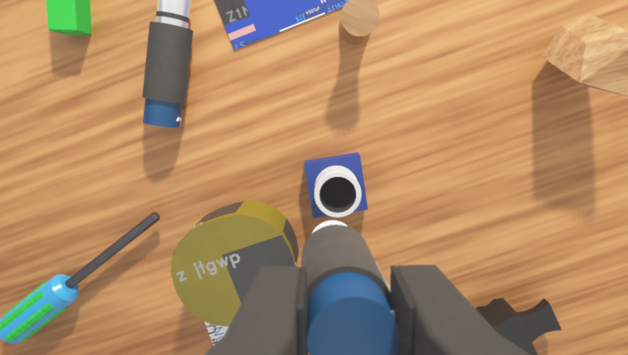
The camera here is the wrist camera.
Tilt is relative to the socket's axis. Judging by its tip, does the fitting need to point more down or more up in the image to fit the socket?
up
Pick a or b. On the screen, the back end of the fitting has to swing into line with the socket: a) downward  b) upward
a
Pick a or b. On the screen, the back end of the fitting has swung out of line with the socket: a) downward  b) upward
b
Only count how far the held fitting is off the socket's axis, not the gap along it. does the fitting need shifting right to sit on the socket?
yes
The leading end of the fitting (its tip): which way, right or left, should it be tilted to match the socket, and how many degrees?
Right, 2°
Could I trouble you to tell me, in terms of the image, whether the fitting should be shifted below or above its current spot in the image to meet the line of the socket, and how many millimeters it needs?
Above, 4 mm
